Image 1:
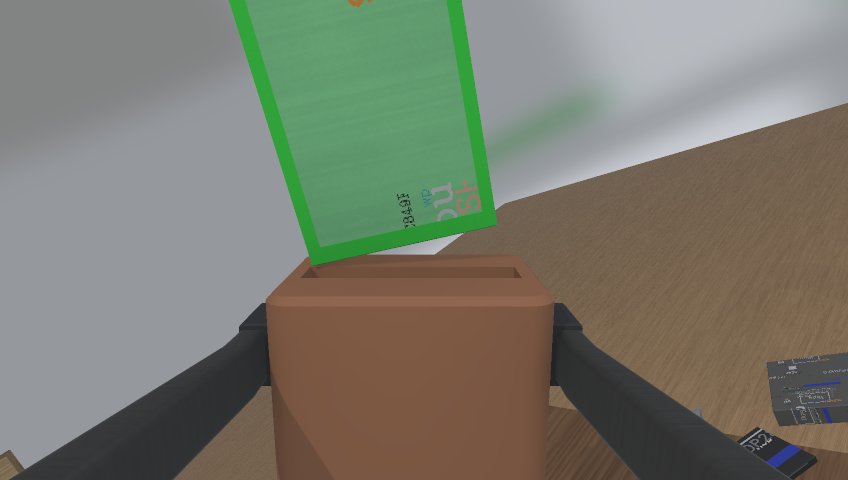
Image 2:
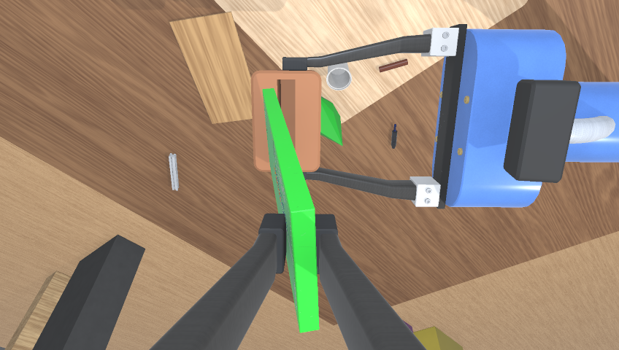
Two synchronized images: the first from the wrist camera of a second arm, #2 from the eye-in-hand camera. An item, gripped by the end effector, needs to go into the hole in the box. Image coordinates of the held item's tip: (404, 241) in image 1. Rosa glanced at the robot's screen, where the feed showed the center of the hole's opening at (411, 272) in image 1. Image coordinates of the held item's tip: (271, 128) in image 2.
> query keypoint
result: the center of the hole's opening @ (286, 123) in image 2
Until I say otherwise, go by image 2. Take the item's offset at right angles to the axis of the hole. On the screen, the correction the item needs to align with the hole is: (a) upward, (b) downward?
(a) upward

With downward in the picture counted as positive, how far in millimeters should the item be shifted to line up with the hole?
-2.2 mm

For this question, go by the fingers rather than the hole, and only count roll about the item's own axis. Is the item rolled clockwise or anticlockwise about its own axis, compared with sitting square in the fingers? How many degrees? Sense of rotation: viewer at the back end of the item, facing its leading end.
anticlockwise, 2.8°

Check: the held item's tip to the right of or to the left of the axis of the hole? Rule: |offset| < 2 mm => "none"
left

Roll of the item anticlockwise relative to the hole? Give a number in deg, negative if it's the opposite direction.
3.8

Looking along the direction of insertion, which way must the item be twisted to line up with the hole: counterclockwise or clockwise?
clockwise

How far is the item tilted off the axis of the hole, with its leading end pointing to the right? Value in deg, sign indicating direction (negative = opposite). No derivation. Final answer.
-9.9

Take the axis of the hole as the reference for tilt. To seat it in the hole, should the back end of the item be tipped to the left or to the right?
left

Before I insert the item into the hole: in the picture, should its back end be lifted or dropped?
Lifted

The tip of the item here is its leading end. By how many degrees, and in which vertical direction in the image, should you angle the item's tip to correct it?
11.6° down

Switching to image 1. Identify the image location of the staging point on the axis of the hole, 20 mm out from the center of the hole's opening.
(411, 197)

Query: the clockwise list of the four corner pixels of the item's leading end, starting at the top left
(315, 256), (492, 217), (497, 225), (312, 266)

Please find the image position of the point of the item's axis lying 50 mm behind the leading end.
(361, 57)

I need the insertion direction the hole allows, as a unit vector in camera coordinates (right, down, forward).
[0.00, 0.98, 0.20]

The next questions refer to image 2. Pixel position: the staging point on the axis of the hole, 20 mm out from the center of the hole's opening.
(284, 128)

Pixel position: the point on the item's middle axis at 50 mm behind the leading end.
(279, 161)

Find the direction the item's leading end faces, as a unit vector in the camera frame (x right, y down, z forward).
[-0.17, -0.47, 0.87]

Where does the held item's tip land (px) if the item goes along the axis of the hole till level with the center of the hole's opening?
(272, 126)

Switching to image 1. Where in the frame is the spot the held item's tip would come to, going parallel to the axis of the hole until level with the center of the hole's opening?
(404, 263)
